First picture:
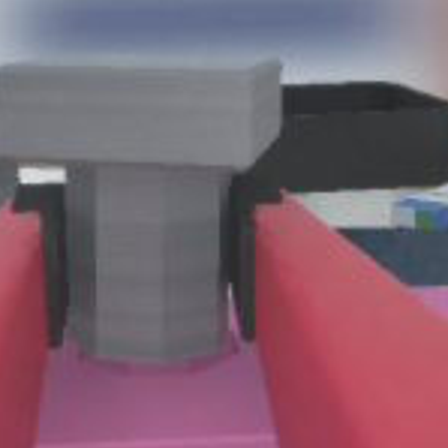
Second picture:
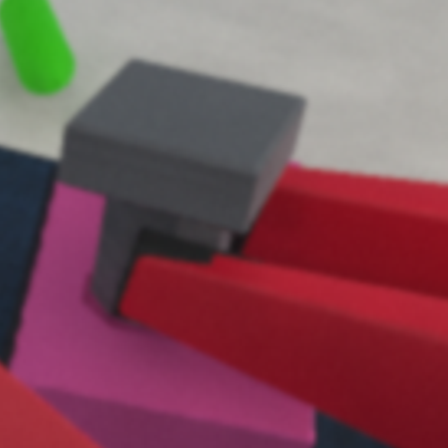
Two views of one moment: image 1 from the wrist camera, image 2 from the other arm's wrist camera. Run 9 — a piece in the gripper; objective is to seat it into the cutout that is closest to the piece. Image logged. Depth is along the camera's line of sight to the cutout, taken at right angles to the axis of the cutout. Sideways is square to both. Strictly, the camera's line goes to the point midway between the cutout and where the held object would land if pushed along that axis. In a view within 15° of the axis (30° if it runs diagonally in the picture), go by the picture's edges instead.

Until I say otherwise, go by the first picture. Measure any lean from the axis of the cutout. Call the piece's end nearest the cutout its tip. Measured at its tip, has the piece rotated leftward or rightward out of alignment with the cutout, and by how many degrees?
Leftward, 2°
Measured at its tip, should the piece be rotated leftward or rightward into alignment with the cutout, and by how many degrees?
Rightward, 2°
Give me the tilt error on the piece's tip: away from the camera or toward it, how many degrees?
Toward the camera, 2°
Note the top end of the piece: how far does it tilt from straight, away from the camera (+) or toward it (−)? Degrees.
2°
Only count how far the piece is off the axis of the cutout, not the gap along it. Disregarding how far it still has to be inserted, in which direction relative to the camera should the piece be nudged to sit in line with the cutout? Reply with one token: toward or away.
away
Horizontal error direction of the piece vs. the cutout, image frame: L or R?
L
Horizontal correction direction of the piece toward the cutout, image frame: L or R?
R
